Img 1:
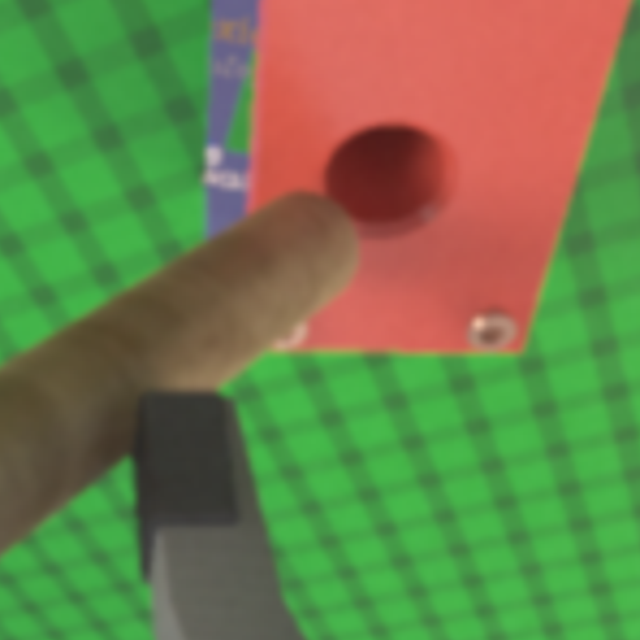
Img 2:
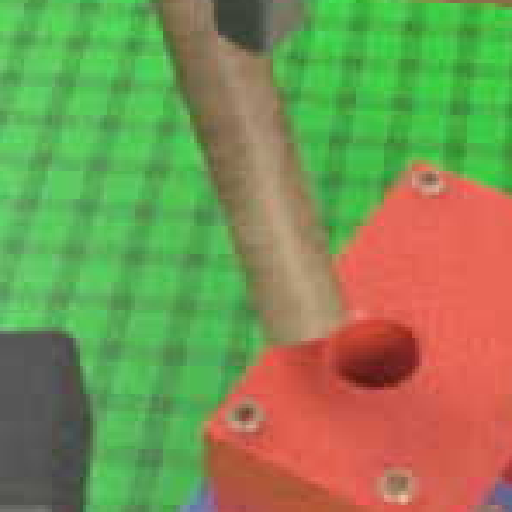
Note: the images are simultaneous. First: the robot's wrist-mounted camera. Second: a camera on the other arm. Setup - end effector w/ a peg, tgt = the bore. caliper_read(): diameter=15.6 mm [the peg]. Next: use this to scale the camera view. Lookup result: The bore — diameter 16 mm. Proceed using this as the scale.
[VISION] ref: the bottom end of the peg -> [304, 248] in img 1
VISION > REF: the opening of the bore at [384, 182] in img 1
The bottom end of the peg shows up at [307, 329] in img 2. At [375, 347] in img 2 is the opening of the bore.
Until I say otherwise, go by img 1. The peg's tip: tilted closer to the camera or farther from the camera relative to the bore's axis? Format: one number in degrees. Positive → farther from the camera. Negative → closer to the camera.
+24

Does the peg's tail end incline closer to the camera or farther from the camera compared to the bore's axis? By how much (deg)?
24° closer

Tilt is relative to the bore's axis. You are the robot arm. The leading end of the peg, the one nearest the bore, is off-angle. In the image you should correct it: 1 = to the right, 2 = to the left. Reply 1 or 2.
2

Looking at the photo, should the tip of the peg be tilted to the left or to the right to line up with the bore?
To the left.

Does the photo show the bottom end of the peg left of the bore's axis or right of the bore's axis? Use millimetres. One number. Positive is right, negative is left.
-10.8

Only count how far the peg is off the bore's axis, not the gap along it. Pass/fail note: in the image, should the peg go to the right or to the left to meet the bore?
To the right

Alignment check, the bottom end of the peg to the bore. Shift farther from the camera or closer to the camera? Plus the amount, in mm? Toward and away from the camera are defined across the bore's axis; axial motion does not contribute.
4.7 mm closer
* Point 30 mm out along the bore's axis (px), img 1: [398, 344]
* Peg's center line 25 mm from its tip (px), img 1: [212, 311]
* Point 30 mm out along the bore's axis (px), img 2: [372, 224]
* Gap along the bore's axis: 5.6 mm
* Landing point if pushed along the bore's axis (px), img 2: [309, 350]
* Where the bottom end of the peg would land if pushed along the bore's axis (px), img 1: [304, 221]

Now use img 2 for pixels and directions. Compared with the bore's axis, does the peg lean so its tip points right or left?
Right
